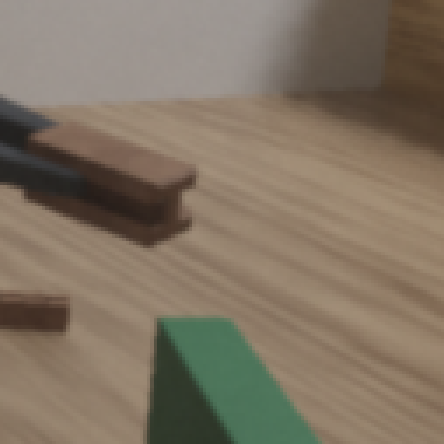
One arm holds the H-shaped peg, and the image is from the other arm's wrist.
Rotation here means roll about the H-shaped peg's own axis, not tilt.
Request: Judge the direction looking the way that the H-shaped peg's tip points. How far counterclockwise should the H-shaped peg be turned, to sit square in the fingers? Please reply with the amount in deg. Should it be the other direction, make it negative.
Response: 5
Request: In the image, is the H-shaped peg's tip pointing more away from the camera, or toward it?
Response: Toward
